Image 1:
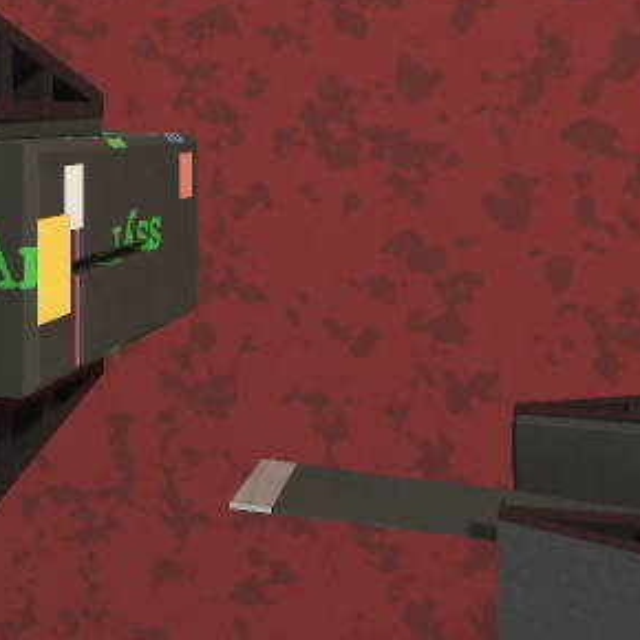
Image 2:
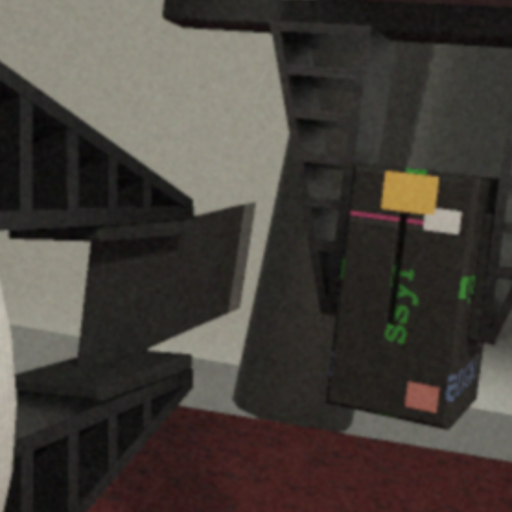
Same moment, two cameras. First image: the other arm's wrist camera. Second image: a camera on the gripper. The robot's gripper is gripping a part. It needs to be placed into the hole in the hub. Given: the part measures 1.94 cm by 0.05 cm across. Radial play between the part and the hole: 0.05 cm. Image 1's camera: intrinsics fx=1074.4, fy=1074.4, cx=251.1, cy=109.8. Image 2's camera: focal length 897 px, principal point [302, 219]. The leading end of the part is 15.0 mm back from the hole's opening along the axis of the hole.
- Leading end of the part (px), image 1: [247, 481]
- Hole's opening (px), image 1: [115, 256]
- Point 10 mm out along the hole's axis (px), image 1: [202, 260]
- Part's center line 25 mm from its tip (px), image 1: [493, 512]
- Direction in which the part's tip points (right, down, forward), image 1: [-0.98, -0.06, 0.17]
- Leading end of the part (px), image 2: [246, 255]
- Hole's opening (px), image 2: [396, 270]
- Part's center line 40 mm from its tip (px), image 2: [99, 306]
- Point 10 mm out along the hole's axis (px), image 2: [379, 274]
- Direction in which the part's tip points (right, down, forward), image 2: [0.44, -0.14, 0.89]
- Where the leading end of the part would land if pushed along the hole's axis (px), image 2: [280, 250]
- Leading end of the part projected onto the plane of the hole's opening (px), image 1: [114, 467]
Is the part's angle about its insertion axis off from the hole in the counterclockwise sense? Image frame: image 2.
No.
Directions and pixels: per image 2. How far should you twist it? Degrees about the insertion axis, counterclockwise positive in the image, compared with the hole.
+6
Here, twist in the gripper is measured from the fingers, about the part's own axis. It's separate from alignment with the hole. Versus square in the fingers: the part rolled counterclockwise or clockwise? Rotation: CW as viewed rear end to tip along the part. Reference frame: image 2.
Clockwise
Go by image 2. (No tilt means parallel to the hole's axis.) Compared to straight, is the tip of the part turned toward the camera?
Yes
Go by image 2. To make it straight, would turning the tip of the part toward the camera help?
No
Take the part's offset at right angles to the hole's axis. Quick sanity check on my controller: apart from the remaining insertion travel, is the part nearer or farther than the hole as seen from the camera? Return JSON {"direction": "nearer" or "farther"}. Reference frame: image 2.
{"direction": "farther"}
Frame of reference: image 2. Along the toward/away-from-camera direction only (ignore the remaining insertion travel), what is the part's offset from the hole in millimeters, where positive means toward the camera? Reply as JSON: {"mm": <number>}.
{"mm": -21}
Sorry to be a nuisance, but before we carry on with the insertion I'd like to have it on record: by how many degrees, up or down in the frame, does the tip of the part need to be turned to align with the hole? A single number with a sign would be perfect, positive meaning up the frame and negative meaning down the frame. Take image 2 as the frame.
-5°
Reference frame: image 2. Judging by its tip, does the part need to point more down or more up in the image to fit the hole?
down
